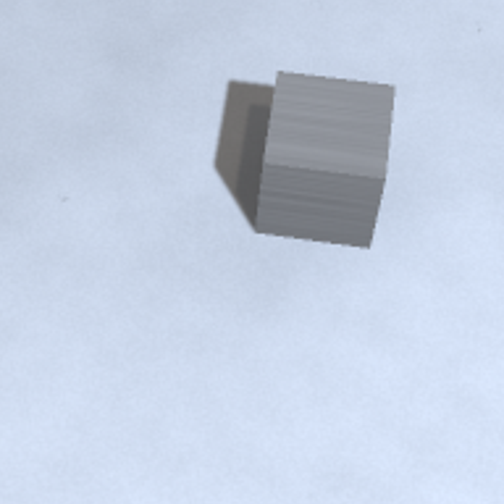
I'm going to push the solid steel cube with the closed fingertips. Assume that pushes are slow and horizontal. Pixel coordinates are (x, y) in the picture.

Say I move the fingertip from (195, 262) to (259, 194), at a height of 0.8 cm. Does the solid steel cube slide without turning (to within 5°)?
No
